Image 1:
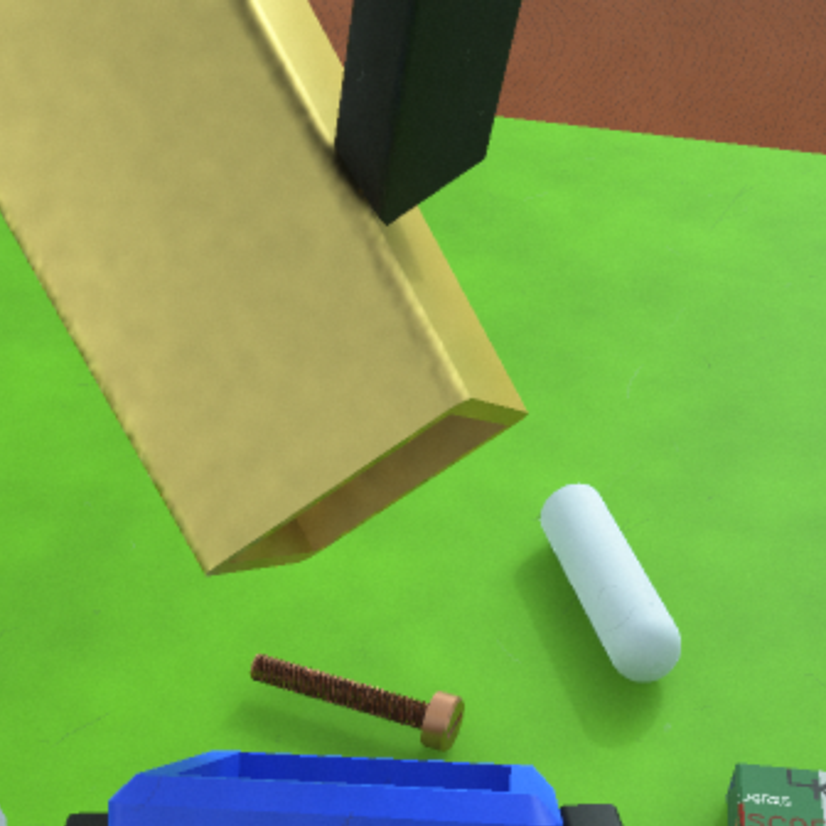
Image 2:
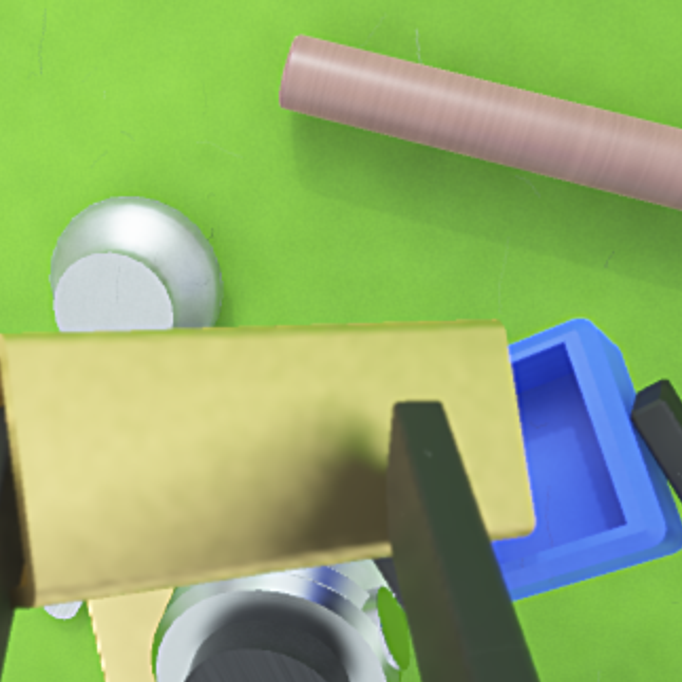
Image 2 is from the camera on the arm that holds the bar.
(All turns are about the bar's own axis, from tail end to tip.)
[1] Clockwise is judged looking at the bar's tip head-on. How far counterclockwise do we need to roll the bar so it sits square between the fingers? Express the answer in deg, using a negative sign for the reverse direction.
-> 15
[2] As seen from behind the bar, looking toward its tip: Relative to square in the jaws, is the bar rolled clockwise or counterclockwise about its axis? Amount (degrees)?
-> counterclockwise, 15 deg
